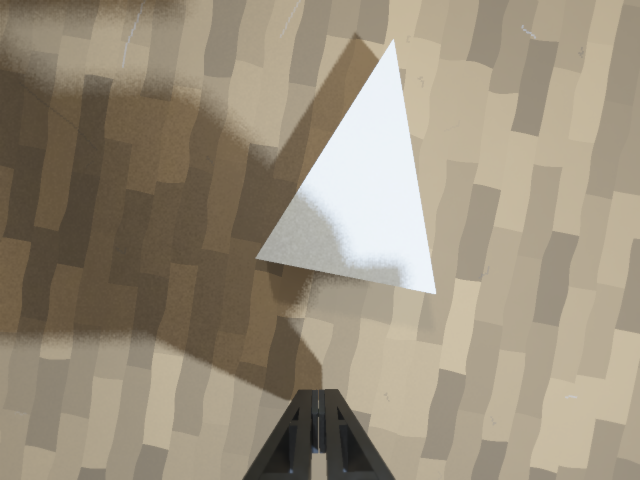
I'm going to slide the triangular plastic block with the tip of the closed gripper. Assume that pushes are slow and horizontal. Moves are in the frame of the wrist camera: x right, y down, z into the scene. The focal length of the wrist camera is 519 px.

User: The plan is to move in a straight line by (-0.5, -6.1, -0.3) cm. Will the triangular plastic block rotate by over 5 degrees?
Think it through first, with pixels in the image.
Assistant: The push goes from (318, 407) to (302, 199).
In the image, it goes mostly up.
The center of mass is at (358, 199).
The push's line passes left of the center of mass.
Pushing up, left of the center of mass, turns it clockwise.
Answer: Yes.
